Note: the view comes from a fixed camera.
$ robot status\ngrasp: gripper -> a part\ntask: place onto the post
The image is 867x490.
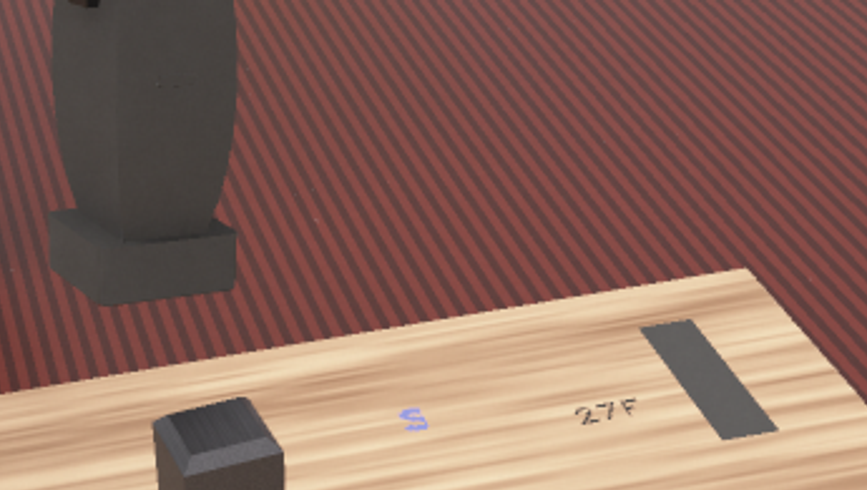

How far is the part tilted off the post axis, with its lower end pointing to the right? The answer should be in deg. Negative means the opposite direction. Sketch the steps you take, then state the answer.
Lower end at (140, 278)
30 mm back along its center line: (141, 85)
If it were straight, that would be at (124, 100)
The difference has a component of 18.6 px to the right
At about 6.68 px/mm, that's 18.6 / 6.68 = 2.8 mm
Its back end leans asin(2.8 / 30) = 5° that way, so its lower end points to the left
Answer: -5
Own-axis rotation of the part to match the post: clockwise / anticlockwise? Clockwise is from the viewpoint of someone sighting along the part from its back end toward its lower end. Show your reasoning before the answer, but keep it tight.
Across its lower end, its midline runs from (72, 286) to (207, 270)
Matched to the post, that would run from (69, 284) to (210, 272)
So it's rolled about 7° anticlockwise
Answer: Clockwise
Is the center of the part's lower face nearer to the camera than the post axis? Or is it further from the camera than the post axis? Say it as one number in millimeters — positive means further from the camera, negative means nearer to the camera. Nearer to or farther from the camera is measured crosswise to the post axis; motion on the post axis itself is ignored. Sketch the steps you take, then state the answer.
Lower end at (140, 278), post at (216, 425)
Gap along the axis ≈ 9.6 mm
Pushed straight on, it lands at (145, 330)
Its miss has a component of 100.6 px further from the camera
Scale that way ≈ 3.49 px/mm
Offset = 100.6 / 3.49 = 28.8 mm
Answer: 28.8
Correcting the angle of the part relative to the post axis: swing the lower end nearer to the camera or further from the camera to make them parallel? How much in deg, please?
13° further
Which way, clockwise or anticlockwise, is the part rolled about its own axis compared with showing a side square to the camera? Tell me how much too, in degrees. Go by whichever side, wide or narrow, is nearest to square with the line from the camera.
23° anticlockwise
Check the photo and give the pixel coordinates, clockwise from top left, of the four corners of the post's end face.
(167, 414), (239, 396), (266, 436), (191, 455)
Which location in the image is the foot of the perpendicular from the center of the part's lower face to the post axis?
(212, 371)
